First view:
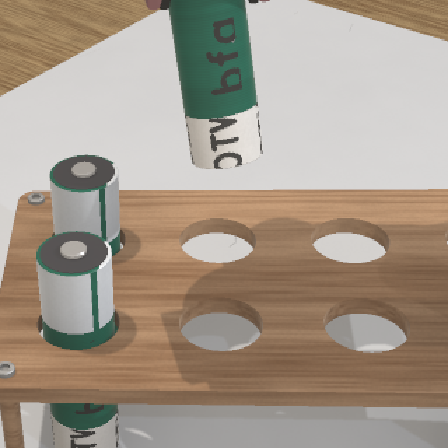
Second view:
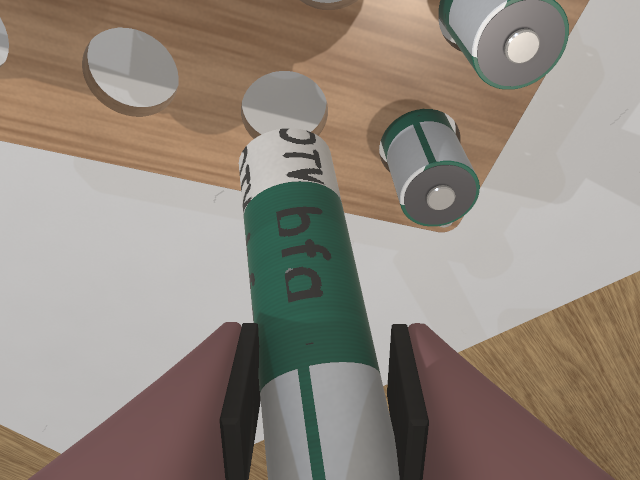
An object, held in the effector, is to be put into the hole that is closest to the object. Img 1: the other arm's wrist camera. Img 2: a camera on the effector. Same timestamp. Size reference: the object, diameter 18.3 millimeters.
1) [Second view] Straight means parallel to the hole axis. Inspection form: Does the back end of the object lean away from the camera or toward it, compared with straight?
The back end leans 15° away from the camera.
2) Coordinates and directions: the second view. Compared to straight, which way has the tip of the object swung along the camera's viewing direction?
Toward the camera
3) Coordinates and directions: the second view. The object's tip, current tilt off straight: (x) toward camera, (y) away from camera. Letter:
x
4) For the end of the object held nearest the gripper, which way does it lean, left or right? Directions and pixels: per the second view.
right
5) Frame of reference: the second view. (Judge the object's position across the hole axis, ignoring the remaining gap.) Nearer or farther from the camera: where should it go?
farther
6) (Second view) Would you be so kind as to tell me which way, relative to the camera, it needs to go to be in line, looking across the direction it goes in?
Away from the camera
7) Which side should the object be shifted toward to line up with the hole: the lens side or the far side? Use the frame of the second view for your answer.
the far side
